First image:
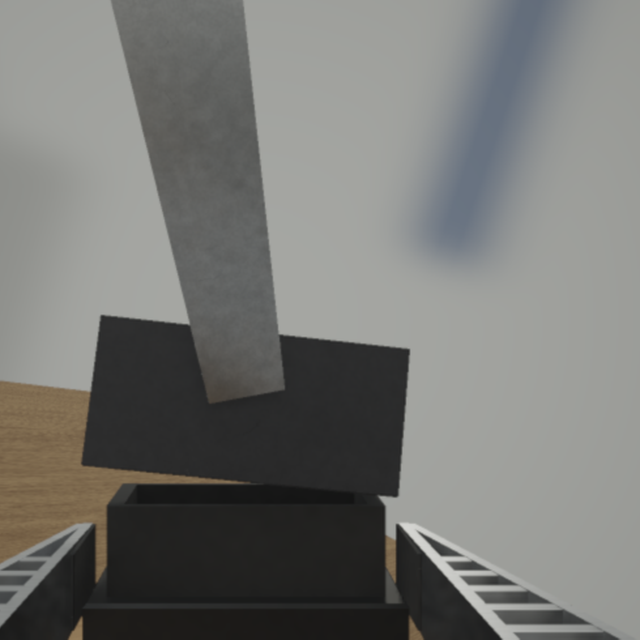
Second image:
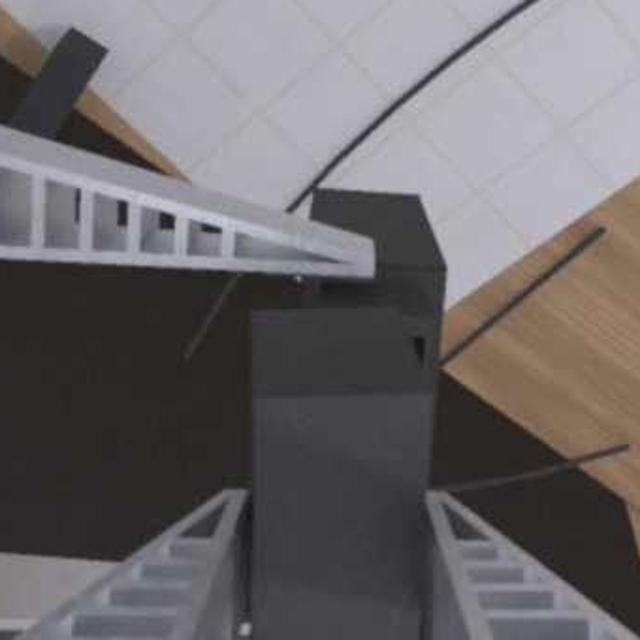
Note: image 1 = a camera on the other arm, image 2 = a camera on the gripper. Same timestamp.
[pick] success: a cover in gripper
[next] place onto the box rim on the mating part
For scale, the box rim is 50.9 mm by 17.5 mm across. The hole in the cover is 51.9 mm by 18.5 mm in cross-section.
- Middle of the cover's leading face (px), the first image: (238, 475)
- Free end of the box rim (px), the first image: (245, 493)
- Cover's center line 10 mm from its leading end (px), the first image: (244, 420)
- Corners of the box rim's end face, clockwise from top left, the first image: (123, 483), (368, 483), (385, 505), (106, 505)
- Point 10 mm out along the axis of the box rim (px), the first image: (245, 442)
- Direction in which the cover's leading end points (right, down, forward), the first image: [-0.10, 0.99, -0.11]
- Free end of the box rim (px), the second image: (364, 472)
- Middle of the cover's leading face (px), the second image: (321, 477)
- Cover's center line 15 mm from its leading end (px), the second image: (330, 539)
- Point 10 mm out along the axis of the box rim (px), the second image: (365, 504)
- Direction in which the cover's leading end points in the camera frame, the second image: [-0.13, -0.27, 0.95]
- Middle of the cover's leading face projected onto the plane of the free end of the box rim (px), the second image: (321, 461)
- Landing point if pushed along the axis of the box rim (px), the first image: (238, 502)
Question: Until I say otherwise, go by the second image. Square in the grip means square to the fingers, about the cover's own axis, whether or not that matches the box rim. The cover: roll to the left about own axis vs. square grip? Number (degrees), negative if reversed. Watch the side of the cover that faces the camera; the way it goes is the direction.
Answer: -0.3
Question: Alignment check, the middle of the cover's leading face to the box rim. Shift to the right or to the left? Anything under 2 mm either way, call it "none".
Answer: Right
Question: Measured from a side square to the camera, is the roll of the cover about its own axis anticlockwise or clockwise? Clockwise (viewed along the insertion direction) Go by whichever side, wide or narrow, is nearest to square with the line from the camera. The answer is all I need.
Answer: Clockwise
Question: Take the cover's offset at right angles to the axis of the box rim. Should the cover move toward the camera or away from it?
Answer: away
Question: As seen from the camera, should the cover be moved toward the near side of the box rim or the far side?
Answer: far
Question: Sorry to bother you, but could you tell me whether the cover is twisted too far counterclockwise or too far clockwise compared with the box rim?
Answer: Counterclockwise
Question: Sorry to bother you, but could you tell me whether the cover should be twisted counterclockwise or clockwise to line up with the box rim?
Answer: Clockwise
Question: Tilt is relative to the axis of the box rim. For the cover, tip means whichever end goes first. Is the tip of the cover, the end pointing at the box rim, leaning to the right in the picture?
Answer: No
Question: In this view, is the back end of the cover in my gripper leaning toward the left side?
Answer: No
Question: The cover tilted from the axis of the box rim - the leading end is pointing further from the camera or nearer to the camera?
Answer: Nearer
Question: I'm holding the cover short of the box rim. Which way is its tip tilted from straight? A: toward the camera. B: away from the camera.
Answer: A
